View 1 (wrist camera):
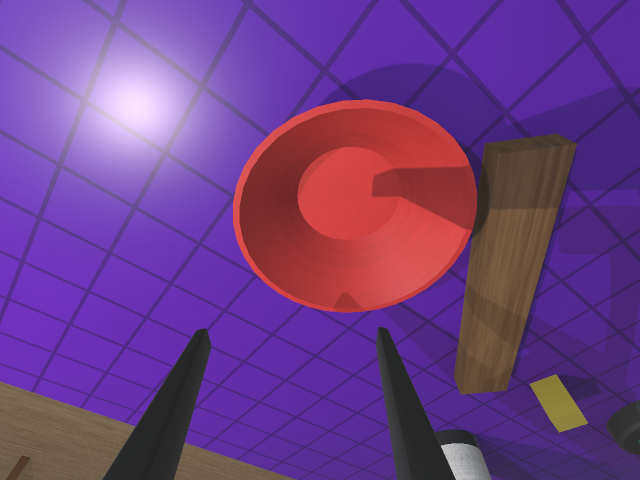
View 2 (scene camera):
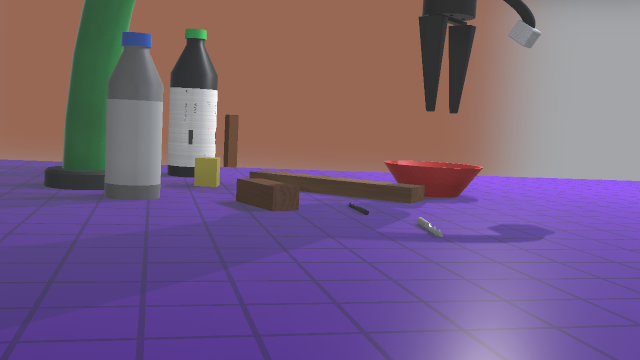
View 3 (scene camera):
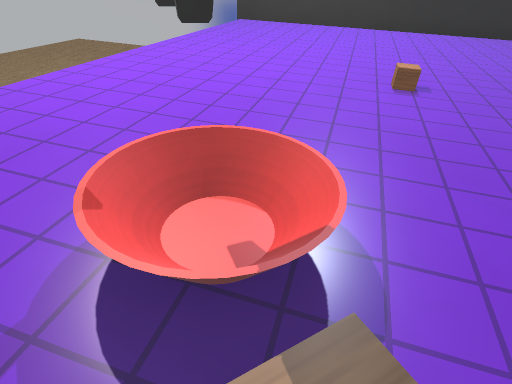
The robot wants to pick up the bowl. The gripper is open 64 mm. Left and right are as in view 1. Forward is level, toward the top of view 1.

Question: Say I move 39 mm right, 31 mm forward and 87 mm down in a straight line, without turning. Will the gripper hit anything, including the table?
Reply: Yes
